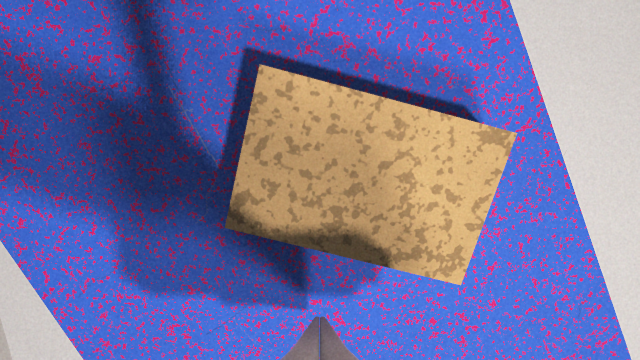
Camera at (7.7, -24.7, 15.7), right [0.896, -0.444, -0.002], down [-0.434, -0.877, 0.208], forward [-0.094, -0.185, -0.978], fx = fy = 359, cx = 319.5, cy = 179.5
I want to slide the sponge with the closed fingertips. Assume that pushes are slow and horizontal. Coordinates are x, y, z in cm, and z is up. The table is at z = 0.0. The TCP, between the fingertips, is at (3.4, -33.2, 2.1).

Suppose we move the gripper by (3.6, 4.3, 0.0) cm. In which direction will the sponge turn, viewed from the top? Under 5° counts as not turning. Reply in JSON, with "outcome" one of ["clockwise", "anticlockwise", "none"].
{"outcome": "none"}
